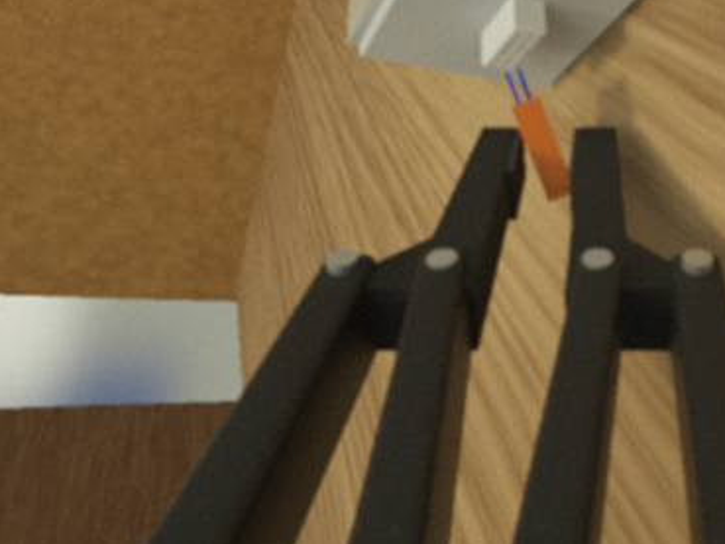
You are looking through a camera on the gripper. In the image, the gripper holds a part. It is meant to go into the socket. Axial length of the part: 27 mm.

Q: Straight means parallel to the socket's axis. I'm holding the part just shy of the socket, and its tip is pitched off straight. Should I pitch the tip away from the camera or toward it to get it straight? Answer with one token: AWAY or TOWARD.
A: AWAY

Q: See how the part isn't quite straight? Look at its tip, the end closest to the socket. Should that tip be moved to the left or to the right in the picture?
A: Right

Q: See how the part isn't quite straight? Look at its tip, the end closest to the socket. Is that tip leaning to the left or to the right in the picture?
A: Left

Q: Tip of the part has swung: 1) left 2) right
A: 1
